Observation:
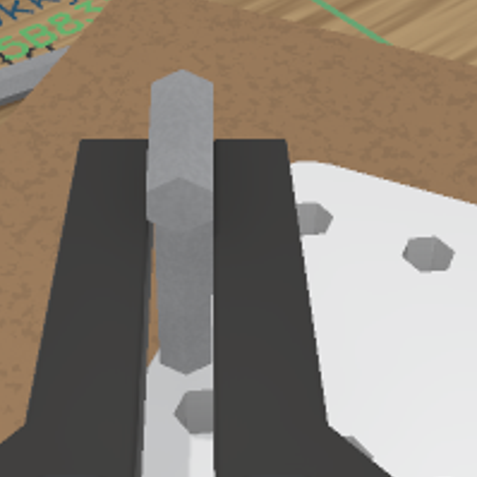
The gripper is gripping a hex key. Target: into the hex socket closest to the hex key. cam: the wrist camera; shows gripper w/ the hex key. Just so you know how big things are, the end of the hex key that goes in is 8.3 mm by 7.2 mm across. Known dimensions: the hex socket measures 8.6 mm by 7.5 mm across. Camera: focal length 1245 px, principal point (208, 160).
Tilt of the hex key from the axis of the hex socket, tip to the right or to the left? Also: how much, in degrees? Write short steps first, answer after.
Tip at (186, 353)
30 mm back along its center line: (183, 194)
If it were straight, that would be at (183, 194)
The difference has a component of 0.0 px to the right
At about 8.2 px/mm, that's 0.0 / 8.2 = 0.0 mm
Its rear end leans asin(0.0 / 30) = 0° that way
Final answer: 0°
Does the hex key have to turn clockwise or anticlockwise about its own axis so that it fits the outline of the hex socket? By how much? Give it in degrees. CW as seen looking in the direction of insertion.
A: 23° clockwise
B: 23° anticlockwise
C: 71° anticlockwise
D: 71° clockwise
A
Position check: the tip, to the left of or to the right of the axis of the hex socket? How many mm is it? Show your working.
Tip at (186, 353), hex socket at (204, 411)
Gap along the axis ≈ 6.5 mm
Pushed straight in, it lands at (186, 383)
Its miss has a component of 16.9 px to the left
Scale that way ≈ 7.15 px/mm
Offset = 16.9 / 7.15 = 2.4 mm
Final answer: left, 2.4 mm
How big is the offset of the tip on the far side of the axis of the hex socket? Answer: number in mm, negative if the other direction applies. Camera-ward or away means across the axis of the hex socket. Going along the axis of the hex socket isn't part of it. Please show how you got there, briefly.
Tip at (186, 353), hex socket at (204, 411)
Gap along the axis ≈ 6.5 mm
Pushed straight in, it lands at (186, 383)
Its miss has a component of 28.0 px further from the camera
Scale that way ≈ 5.74 px/mm
Offset = 28.0 / 5.74 = 4.9 mm
Final answer: 4.9
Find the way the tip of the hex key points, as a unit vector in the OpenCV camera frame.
[0.00, 0.75, 0.66]
